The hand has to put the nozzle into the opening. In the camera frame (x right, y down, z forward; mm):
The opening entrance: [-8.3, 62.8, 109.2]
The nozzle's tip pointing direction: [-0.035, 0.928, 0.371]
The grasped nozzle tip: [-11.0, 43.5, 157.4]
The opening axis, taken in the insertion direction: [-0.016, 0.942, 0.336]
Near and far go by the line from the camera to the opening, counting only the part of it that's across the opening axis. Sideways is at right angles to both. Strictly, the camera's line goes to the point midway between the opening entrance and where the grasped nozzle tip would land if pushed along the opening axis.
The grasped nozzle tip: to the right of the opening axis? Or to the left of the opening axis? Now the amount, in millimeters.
1.1 mm right

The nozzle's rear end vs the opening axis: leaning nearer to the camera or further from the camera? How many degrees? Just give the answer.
2.2 degrees nearer

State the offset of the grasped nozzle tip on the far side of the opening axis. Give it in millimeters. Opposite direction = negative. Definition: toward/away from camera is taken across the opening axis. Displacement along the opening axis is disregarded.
51.9

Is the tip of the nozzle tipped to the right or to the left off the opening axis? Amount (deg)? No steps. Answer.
0.9 degrees left
